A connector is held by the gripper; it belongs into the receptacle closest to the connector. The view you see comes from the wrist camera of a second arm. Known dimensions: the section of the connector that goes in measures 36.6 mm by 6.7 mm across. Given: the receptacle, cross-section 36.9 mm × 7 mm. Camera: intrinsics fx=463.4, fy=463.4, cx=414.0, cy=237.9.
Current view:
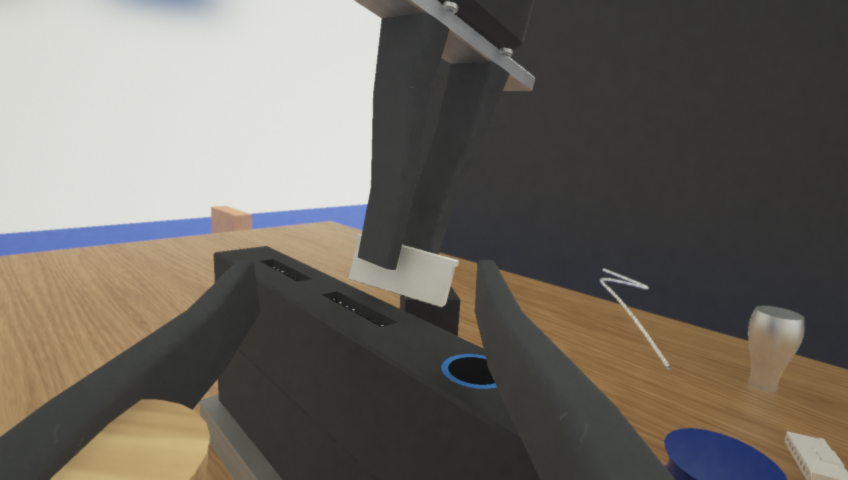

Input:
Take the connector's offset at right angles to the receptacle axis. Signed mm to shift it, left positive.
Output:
14 mm

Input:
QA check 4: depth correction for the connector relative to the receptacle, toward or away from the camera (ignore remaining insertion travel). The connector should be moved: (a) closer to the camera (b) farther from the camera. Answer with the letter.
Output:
a

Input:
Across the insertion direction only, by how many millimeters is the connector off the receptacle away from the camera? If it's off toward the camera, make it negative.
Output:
+7 mm

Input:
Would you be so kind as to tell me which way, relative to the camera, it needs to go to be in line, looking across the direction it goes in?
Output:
Toward the camera

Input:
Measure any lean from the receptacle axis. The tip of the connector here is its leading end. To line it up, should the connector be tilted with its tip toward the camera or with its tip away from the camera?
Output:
Tilt it 8° with its tip away from the camera.

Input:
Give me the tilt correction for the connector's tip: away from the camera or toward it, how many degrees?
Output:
Away from the camera, 8°

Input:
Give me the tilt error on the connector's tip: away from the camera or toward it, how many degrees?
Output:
Toward the camera, 8°

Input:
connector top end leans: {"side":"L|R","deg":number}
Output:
{"side":"R","deg":12}
